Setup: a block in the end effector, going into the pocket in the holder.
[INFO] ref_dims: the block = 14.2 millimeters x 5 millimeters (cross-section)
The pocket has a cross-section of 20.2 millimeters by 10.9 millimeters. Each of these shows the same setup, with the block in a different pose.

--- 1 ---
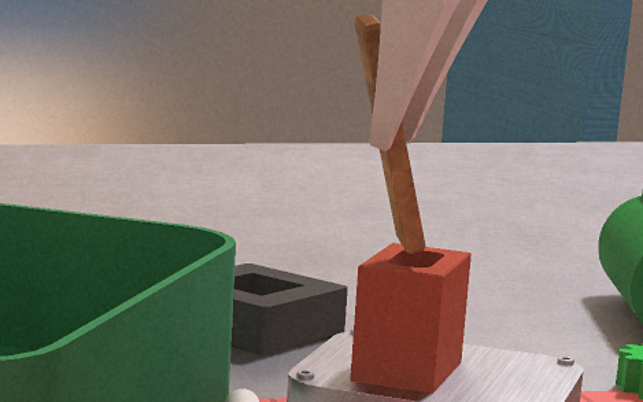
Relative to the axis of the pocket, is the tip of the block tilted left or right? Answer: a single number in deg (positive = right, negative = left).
+14.6
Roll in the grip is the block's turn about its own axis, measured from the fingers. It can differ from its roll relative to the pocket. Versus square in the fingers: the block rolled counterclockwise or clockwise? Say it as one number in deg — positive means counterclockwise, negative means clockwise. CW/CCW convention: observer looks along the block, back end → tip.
+30.4
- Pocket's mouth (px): (416, 258)
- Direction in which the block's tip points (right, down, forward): [0.21, 0.88, 0.42]

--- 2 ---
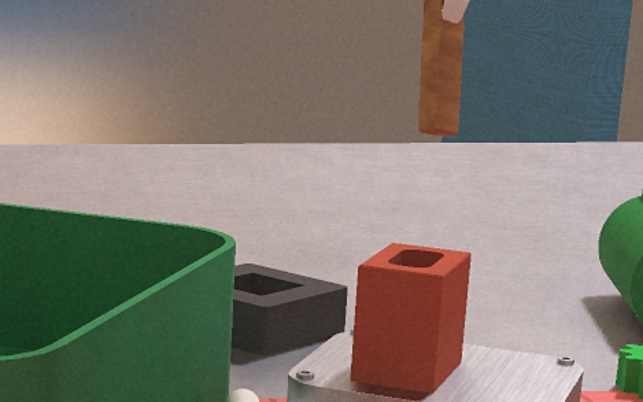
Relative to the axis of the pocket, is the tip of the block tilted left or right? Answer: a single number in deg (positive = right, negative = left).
+1.9
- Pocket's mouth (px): (416, 258)
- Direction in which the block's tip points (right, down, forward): [-0.04, 0.99, 0.12]

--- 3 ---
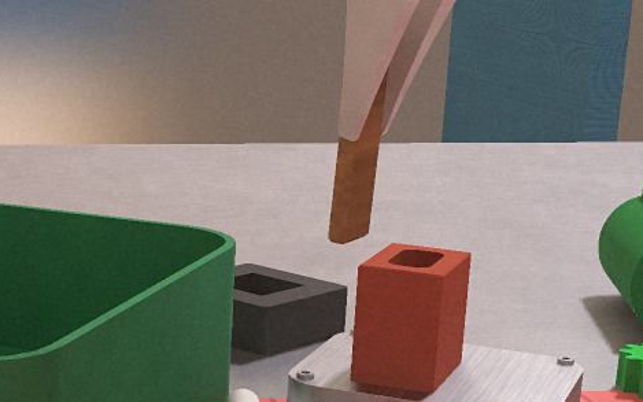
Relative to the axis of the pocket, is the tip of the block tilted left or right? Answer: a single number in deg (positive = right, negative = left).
-2.7
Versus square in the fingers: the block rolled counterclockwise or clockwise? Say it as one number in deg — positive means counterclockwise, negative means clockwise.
0.0
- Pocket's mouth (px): (416, 258)
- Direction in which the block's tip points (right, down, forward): [-0.10, 0.94, 0.33]
